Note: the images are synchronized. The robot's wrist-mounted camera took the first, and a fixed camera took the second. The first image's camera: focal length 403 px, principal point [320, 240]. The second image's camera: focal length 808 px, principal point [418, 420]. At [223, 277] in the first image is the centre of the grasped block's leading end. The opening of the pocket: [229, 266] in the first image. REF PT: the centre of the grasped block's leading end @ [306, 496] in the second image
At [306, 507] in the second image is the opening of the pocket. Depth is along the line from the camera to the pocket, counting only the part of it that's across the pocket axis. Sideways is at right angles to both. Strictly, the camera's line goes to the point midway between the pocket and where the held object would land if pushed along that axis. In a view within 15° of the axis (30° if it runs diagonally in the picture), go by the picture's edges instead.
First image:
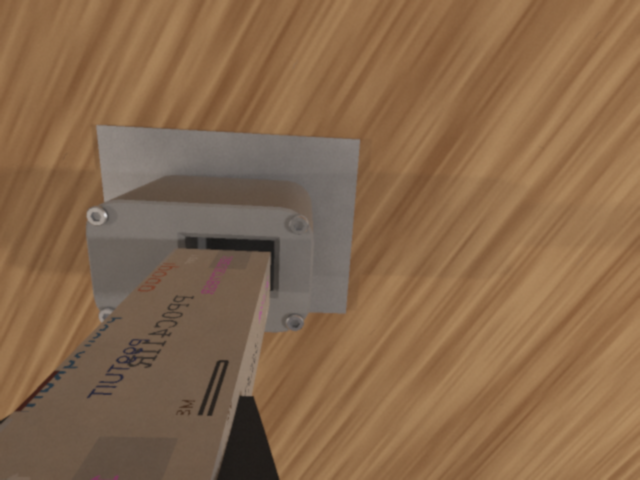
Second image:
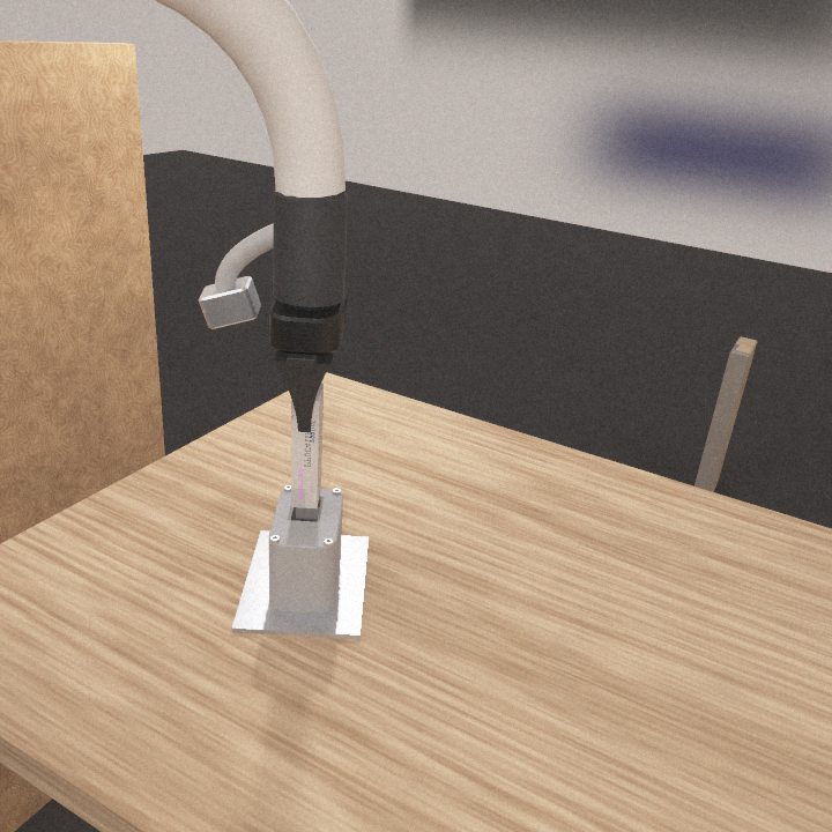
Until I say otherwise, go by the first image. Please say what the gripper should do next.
It's lined up and straight, so slide it straight in.
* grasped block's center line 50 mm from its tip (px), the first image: [177, 367]
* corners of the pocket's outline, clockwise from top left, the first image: [183, 238], [274, 242], [273, 293], [185, 290]
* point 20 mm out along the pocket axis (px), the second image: [306, 484]
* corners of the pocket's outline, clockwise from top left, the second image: [295, 495], [321, 497], [317, 520], [290, 518]
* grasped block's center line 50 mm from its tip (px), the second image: [307, 437]
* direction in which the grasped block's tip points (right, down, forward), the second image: [-0.07, 0.89, 0.45]
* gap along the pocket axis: 9.7 mm
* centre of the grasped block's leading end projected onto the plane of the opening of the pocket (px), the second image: [306, 507]
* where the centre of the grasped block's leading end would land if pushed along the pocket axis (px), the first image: [228, 266]
